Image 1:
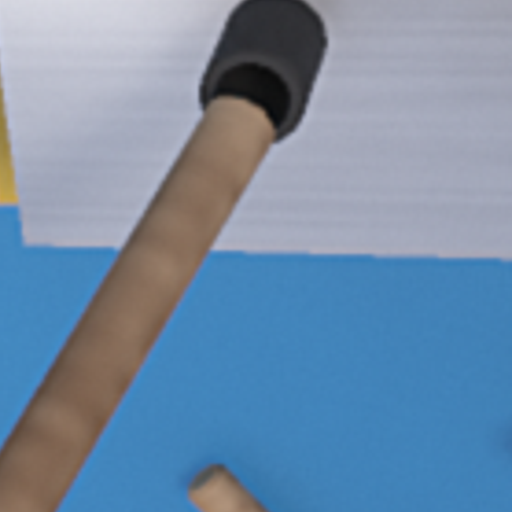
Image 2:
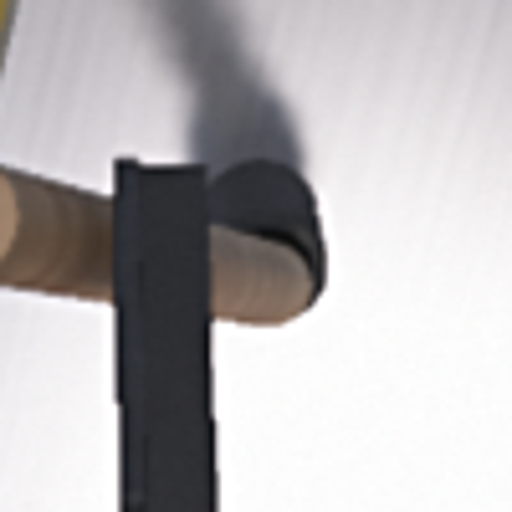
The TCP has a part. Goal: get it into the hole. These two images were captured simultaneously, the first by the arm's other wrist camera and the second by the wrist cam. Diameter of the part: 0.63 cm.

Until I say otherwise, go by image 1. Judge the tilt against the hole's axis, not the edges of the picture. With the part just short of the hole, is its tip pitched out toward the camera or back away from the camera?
Out toward the camera
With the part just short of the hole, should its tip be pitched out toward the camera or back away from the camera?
Back away from the camera
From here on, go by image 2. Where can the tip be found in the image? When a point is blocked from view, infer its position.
[270, 287]
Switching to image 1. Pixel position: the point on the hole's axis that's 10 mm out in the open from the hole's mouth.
[230, 155]
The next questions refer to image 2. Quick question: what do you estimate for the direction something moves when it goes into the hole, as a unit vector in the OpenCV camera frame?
[0.00, -0.31, 0.95]
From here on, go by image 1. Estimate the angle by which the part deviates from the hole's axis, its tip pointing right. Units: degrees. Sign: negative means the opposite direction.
8
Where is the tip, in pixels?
[244, 117]
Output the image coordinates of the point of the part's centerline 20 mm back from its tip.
[134, 301]
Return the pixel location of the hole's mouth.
[251, 99]
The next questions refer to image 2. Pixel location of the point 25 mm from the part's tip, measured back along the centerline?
[175, 266]
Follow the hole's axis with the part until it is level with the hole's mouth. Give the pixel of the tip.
[268, 271]
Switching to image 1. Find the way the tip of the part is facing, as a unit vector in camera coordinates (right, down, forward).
[0.48, -0.81, 0.33]
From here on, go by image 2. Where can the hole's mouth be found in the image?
[267, 271]
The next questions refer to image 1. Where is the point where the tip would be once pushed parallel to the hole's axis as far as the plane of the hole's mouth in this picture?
[251, 99]
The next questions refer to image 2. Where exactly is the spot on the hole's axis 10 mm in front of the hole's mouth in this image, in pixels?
[275, 321]
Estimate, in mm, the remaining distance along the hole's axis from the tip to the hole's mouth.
3.3 mm
